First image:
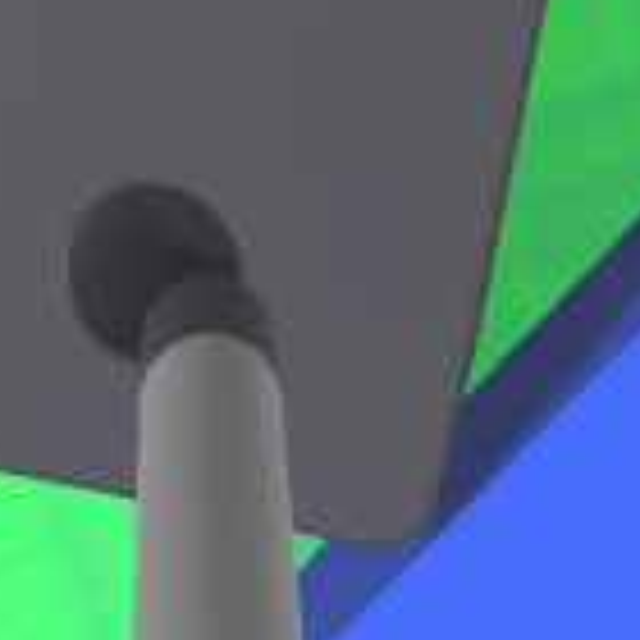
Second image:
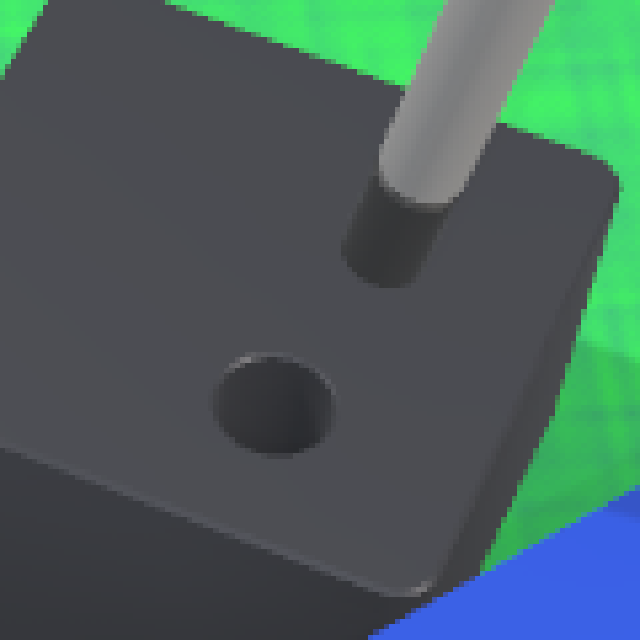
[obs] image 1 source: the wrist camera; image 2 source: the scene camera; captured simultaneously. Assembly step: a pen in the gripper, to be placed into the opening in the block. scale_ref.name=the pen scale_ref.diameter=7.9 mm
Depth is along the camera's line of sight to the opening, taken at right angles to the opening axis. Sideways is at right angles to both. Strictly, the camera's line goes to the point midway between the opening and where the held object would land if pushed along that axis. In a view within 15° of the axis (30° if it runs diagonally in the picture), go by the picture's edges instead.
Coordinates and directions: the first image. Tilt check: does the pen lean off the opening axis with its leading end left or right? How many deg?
Left, 8°

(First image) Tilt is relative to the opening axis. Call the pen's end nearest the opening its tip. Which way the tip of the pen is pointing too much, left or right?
It points too much to the left.

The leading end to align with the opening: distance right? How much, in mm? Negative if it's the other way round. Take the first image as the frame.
-5

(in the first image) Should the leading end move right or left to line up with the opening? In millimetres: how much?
Left, 5 mm

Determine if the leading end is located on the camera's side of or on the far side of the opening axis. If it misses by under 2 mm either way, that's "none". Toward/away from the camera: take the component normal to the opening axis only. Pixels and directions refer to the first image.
Camera's side

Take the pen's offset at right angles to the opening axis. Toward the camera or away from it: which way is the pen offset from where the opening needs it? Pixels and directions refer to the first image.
Toward
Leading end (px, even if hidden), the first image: [208, 335]
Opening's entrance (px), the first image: [152, 276]
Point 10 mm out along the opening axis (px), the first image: [125, 318]
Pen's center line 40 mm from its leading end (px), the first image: [215, 583]
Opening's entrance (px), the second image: [275, 404]
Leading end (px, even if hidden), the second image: [380, 258]
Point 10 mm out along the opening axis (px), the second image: [285, 336]
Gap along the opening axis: 21 mm
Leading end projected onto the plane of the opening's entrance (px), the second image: [351, 402]
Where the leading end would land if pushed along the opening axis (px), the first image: [257, 245]
